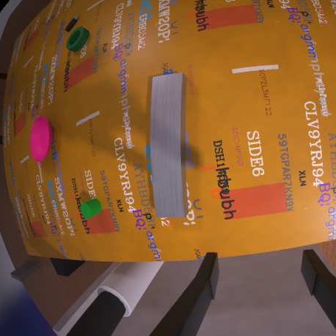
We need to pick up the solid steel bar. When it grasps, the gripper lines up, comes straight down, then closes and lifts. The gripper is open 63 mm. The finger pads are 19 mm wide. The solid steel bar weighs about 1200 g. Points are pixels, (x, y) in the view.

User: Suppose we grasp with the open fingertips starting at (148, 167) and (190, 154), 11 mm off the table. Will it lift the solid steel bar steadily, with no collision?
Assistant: No
